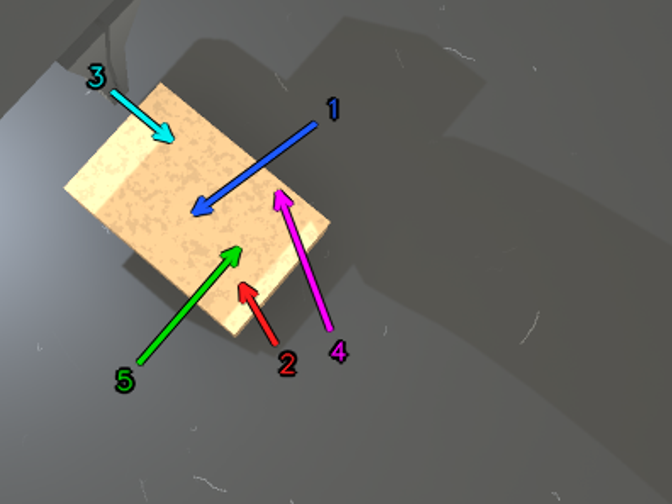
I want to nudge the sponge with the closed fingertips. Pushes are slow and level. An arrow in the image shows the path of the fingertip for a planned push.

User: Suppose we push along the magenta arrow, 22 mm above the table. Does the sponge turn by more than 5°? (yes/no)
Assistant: yes
